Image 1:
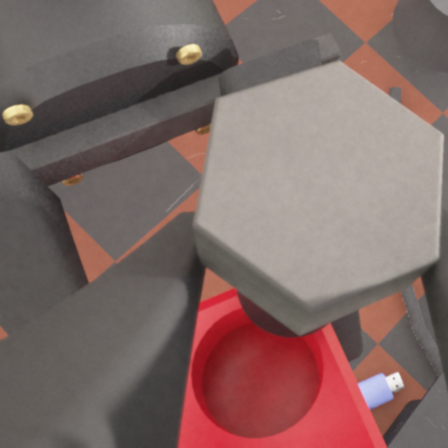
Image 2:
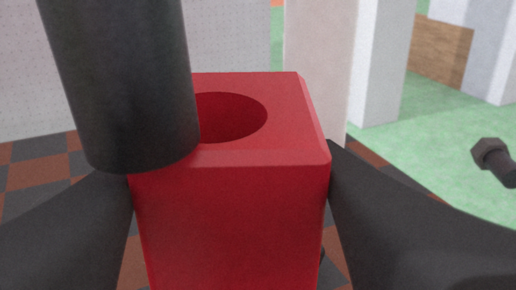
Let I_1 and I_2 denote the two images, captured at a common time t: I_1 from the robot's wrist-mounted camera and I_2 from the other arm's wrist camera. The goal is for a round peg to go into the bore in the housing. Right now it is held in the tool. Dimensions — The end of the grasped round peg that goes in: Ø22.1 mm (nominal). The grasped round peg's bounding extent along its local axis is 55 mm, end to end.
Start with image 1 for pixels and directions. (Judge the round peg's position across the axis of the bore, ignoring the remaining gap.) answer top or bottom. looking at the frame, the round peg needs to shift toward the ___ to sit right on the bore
bottom
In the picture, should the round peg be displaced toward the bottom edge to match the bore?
Yes
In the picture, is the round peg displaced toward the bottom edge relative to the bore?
No
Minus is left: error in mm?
6 mm
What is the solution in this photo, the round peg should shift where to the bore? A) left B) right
A
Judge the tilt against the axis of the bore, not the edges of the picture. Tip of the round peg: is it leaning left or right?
Left.
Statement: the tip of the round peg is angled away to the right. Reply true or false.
false
